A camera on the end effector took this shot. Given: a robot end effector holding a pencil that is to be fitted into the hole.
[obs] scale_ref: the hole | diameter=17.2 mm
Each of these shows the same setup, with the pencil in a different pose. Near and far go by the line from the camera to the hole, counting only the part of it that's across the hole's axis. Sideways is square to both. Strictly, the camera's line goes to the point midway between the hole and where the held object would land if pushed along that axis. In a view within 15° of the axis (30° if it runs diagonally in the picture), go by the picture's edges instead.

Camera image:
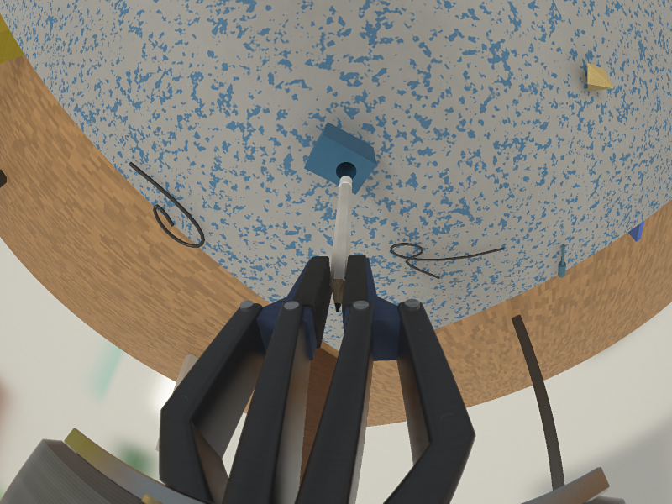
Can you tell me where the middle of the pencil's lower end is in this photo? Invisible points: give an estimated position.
(346, 180)

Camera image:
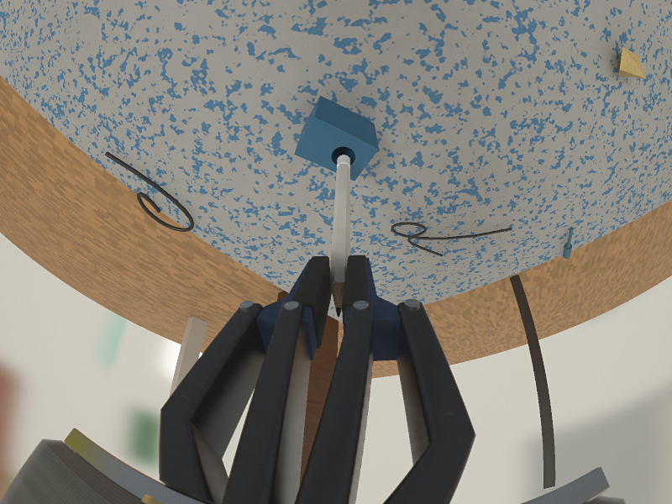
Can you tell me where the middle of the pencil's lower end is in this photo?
(343, 159)

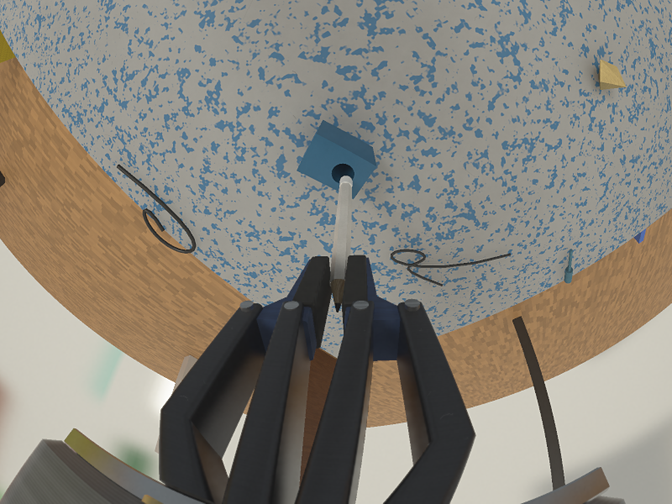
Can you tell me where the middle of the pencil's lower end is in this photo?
(346, 180)

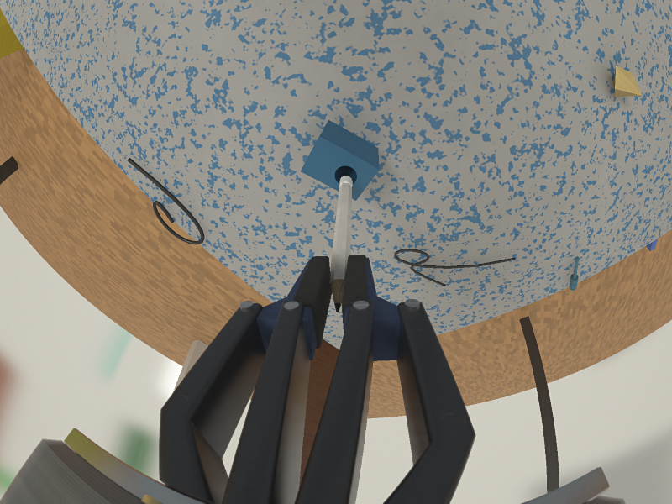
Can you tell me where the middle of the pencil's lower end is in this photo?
(346, 180)

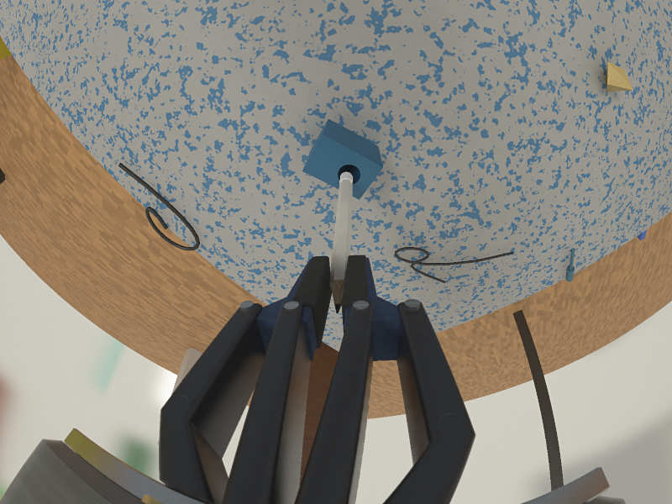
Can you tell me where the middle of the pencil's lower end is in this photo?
(346, 176)

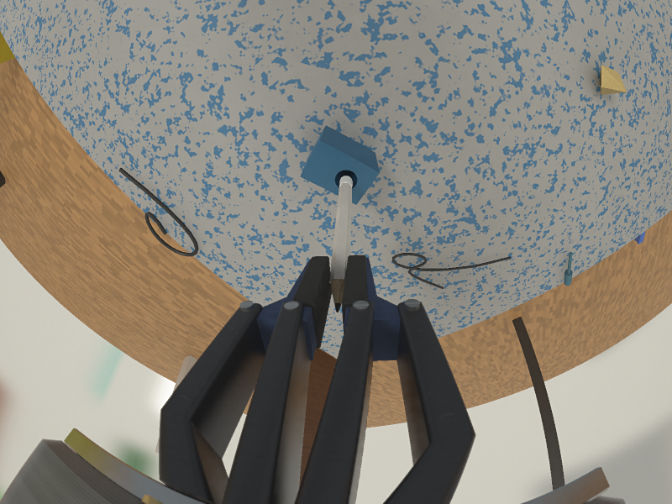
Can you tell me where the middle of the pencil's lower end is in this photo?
(346, 180)

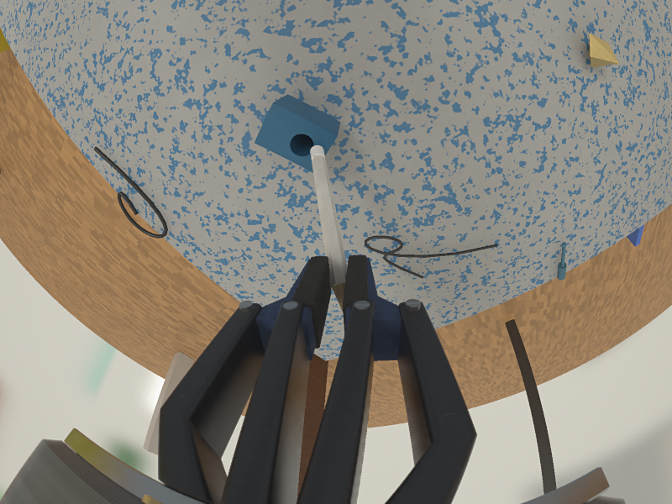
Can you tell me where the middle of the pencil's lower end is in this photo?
(316, 149)

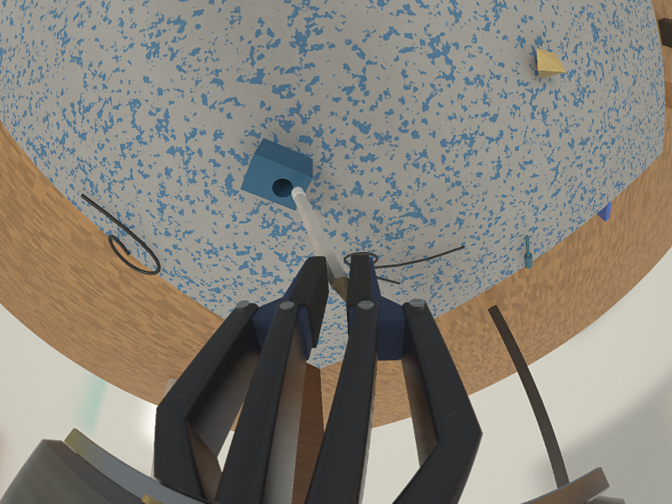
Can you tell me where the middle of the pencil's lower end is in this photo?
(297, 192)
